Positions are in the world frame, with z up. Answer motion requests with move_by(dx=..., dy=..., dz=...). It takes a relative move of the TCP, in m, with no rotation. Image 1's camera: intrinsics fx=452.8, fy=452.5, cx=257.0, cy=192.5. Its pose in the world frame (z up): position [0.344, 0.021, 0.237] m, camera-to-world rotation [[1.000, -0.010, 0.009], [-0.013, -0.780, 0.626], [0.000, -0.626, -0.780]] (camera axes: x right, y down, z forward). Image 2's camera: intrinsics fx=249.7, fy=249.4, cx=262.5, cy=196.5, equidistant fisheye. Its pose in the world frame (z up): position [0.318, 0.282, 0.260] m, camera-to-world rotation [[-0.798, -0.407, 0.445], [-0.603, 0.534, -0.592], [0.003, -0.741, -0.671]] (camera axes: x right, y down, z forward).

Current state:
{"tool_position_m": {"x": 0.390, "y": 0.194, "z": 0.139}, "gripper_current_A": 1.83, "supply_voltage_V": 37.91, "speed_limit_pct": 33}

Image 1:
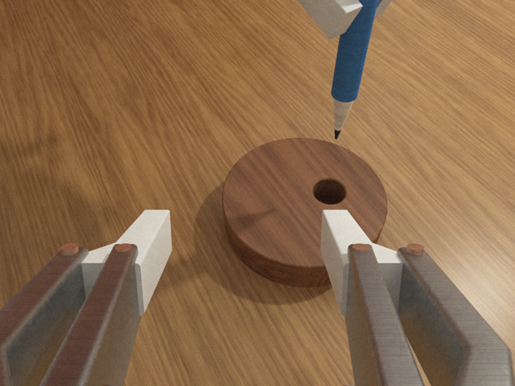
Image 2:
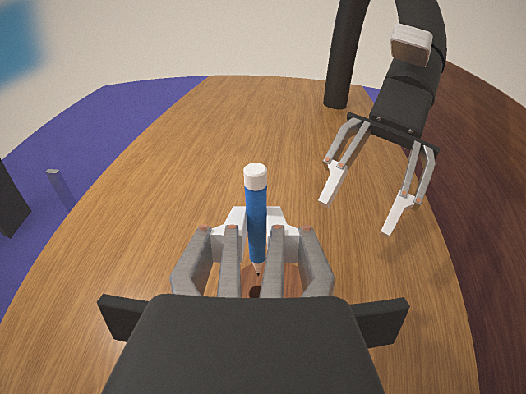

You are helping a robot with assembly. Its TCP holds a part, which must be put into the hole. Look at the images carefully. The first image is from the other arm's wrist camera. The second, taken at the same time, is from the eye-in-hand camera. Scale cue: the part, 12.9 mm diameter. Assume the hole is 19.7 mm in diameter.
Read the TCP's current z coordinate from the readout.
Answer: 0.139
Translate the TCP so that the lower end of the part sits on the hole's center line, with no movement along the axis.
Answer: move_by(dx=0.001, dy=-0.002, dz=0.000)
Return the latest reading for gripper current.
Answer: 1.83 A
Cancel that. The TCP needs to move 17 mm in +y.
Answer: move_by(dx=0.000, dy=0.017, dz=0.000)
